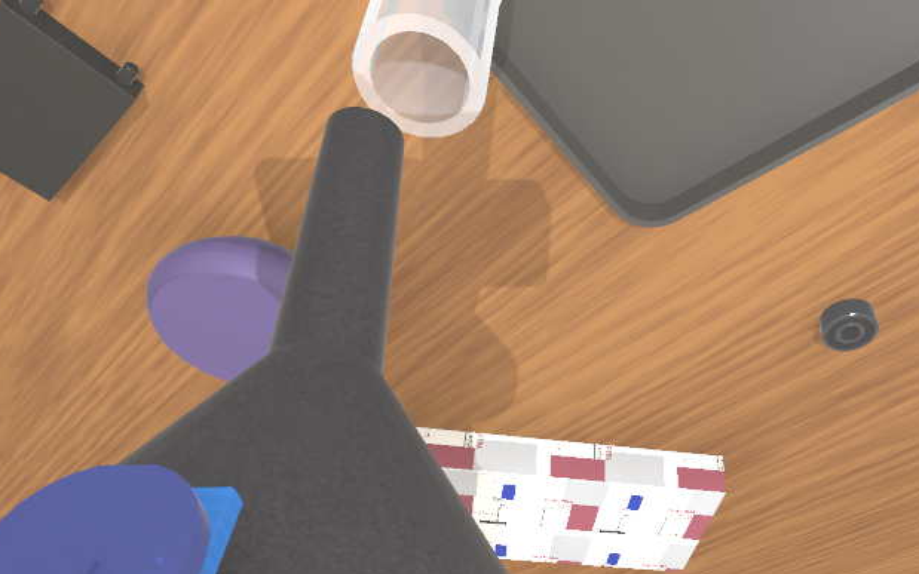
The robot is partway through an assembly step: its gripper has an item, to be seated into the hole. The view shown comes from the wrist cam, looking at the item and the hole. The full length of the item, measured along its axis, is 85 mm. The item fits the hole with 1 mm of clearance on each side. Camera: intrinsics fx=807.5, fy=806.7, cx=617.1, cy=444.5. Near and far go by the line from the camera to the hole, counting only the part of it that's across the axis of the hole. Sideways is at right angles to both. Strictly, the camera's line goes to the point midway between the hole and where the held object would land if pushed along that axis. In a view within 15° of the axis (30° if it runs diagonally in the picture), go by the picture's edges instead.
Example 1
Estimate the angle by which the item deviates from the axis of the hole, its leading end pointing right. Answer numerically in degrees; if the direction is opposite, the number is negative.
-4

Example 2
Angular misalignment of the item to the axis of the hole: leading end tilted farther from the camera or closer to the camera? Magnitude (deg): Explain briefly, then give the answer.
If it were straight, the item would be seen about 37° from end-on
It's seen about 46° from end-on
Its back end leans 46 - 37 = 9° farther from the camera, so its leading end points closer to the camera
Answer: Closer, 9°

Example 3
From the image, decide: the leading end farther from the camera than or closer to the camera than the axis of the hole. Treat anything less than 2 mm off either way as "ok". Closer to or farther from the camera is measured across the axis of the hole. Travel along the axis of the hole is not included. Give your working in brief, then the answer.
Leading end at x=365, y=137, hole at x=420, y=79
Gap along the axis ≈ 18.0 mm
Pushed straight in, it lands at x=386, y=64
Its miss has a component of 2.1 px closer to the camera
Scale that way ≈ 5.94 px/mm
Offset = 2.1 / 5.94 = 0.4 mm
Answer: ok

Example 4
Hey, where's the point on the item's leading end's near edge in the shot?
x=372, y=109

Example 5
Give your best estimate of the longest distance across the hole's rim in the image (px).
105 px

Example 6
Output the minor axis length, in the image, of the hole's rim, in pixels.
85 px

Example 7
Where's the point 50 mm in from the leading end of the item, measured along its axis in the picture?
x=307, y=474

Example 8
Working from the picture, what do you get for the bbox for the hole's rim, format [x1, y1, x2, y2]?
[370, 31, 469, 123]

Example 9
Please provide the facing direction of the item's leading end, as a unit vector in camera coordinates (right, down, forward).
[-0.01, -0.90, 0.43]

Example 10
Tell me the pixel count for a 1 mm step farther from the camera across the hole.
5.9
